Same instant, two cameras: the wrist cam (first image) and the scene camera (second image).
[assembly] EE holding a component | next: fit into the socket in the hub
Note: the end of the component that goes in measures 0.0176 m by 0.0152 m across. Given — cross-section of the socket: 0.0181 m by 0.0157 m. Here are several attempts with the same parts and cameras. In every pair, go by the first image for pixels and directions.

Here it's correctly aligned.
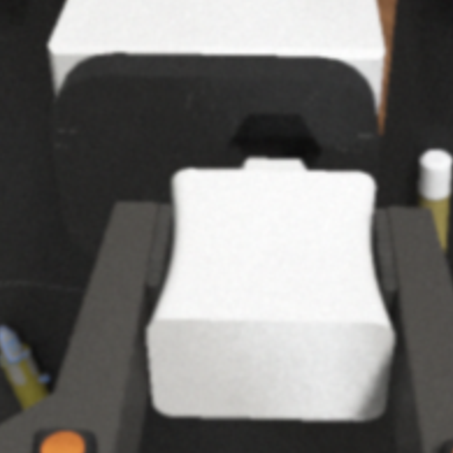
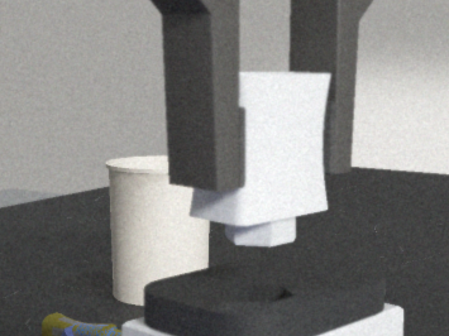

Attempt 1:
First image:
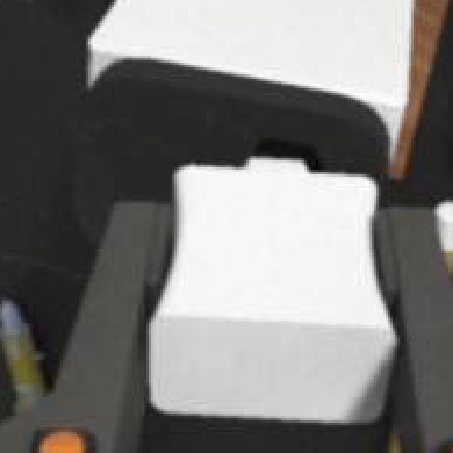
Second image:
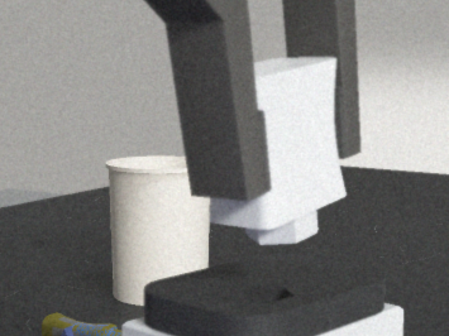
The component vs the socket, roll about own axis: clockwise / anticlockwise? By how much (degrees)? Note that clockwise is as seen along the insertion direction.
Anticlockwise, 4 degrees

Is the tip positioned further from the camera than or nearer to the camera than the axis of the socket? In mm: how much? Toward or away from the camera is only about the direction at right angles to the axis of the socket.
Nearer, 6 mm

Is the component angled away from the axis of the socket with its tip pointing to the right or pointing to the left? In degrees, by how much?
Left, 8 degrees
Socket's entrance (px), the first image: (284, 176)
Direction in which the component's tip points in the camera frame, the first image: [0.03, -0.61, 0.79]

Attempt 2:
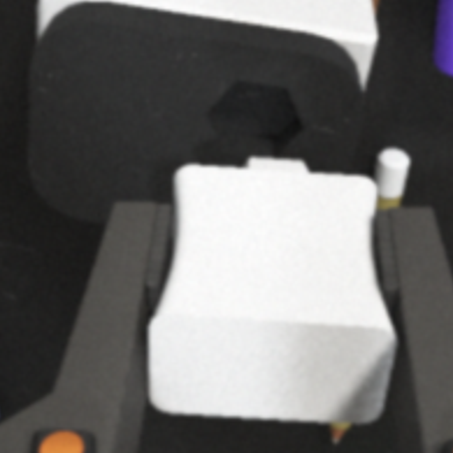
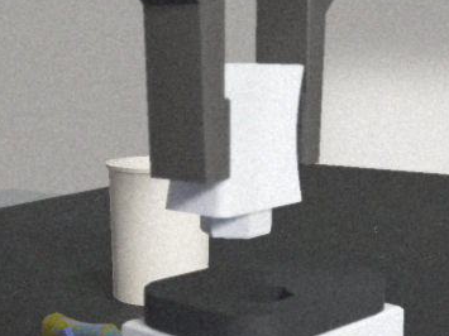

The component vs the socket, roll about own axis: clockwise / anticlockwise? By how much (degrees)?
Anticlockwise, 5 degrees

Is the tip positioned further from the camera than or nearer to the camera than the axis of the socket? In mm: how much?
Further, 5 mm

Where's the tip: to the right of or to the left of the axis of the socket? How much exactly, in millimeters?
Right, 4 mm

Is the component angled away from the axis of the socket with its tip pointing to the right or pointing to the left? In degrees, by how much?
0 degrees
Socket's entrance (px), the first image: (255, 121)
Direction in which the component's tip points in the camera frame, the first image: [0.03, -0.61, 0.79]
